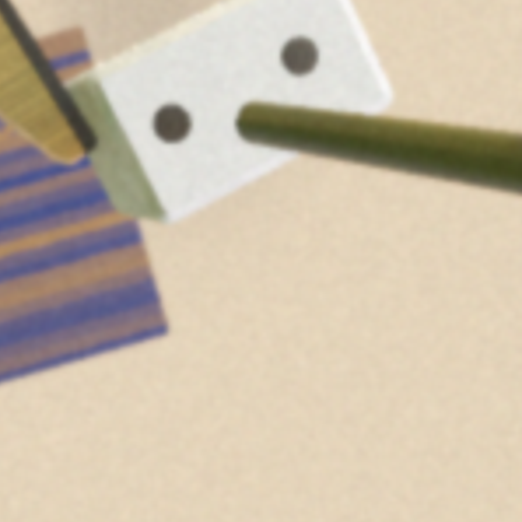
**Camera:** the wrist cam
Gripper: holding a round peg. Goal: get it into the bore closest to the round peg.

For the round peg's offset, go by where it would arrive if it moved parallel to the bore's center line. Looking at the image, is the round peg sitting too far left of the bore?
No
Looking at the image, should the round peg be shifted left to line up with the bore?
Yes
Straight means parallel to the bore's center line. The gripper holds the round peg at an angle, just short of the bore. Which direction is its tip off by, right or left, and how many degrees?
Left, 10 degrees
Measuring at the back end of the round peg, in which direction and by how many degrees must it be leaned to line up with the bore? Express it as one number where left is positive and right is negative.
+10°
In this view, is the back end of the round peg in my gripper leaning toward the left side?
No
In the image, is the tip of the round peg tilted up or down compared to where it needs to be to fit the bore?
up
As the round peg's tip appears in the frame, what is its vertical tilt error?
Tip tilted up
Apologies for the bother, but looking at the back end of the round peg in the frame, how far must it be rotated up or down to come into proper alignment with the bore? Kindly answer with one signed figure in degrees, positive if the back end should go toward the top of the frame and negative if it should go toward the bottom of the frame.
+5°
